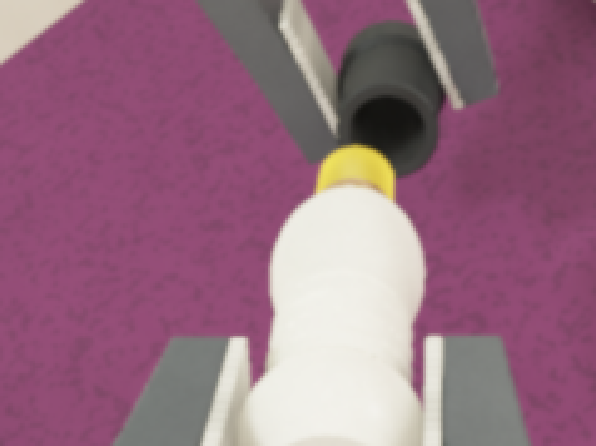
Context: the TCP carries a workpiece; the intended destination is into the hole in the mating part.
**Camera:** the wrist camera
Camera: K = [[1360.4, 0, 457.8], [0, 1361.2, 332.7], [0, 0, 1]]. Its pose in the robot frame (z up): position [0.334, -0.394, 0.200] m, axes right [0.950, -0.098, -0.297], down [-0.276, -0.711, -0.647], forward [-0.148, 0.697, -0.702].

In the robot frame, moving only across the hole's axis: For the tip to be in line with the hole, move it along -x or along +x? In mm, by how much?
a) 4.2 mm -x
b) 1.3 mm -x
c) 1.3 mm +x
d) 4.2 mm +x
d
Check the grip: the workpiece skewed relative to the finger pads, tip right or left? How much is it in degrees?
1° left
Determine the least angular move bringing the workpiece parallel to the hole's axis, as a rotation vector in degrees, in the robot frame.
[0, 0, -1]
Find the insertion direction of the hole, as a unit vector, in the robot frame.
[0.00, 0.96, -0.29]
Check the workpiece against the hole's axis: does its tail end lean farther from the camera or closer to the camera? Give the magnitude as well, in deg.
1° closer
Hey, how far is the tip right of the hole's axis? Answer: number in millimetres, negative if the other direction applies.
-4.4
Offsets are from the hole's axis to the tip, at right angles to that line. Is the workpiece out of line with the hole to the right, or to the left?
left
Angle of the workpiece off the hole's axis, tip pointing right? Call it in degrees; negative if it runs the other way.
-1
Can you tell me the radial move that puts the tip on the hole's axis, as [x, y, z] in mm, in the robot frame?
[4.2, -0.4, -1.4]
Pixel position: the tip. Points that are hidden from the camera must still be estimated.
(356, 180)
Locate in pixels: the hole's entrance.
(387, 132)
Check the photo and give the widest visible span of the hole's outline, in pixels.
77
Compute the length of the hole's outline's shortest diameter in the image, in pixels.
72
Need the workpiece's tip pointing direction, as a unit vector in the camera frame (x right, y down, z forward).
[-0.03, -0.48, 0.88]
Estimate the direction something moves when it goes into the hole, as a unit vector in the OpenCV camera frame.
[-0.01, -0.49, 0.87]
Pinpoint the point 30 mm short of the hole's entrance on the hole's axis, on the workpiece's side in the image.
(380, 197)
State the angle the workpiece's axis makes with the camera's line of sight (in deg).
23
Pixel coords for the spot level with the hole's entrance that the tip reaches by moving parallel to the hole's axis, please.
(363, 131)
